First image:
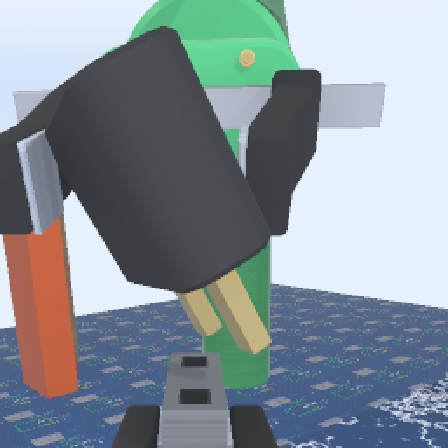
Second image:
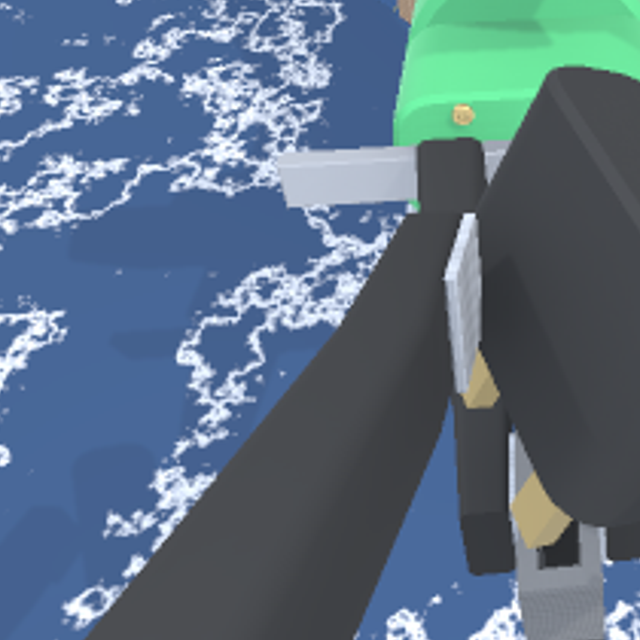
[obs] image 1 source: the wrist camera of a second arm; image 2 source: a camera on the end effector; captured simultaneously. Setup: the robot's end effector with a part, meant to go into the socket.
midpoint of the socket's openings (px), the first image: [194, 376]
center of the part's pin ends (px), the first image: [231, 338]
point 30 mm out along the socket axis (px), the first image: [194, 221]
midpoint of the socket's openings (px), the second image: [554, 466]
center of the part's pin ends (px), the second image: [498, 455]
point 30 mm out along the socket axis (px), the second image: [542, 335]
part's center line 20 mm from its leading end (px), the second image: [562, 360]
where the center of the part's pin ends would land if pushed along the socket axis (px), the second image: [503, 484]
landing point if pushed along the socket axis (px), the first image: [230, 373]

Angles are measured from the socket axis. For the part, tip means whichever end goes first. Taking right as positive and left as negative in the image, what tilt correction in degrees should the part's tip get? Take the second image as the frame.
29°

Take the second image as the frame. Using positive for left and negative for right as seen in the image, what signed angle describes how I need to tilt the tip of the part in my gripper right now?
-29°

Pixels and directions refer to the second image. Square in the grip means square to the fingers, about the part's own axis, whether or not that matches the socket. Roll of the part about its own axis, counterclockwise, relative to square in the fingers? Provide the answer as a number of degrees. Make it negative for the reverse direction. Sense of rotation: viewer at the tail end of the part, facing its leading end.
30

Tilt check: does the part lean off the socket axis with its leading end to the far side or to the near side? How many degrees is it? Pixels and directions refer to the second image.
near side, 4°

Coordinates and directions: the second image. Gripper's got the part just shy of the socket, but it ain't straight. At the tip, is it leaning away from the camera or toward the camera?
Toward

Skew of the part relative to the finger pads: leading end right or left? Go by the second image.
left

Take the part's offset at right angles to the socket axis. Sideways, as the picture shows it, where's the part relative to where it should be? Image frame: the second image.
Too far left

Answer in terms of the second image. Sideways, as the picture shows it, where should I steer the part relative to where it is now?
Further right

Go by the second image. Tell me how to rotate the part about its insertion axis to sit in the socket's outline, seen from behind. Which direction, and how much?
Clockwise, 22 degrees

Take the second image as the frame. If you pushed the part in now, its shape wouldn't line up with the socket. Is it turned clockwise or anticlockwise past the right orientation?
It's turned anticlockwise past it.

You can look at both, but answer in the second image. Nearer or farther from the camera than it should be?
nearer

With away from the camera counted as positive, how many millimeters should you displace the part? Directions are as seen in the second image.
1.4 mm

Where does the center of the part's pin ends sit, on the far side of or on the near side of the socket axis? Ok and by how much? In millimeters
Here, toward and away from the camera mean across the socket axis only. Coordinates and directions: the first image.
far side, 2.3 mm
